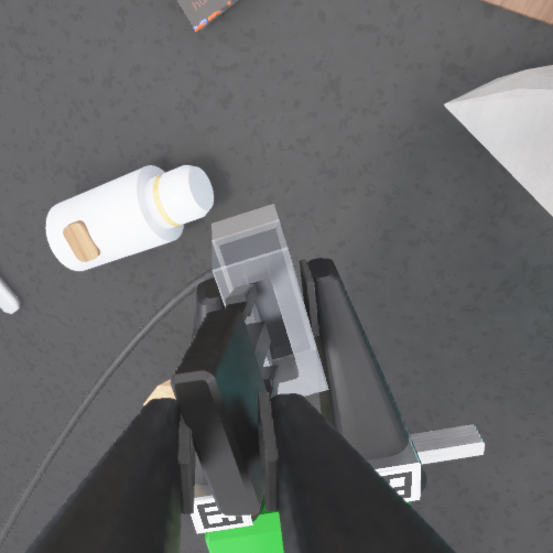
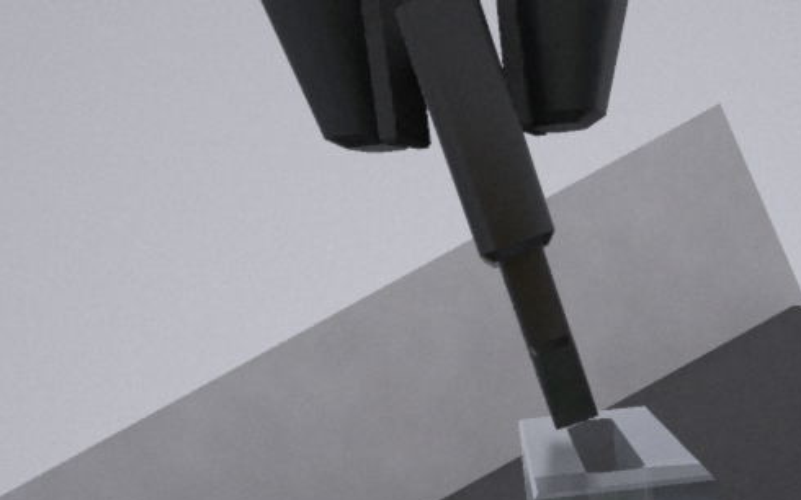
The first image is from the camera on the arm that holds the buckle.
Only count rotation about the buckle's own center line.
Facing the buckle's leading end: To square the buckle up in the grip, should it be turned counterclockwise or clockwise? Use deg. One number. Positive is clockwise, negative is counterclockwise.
-15
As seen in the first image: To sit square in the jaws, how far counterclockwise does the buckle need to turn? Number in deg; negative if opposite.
-15
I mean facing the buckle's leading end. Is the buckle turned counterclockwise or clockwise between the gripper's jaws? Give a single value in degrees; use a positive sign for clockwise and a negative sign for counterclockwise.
15
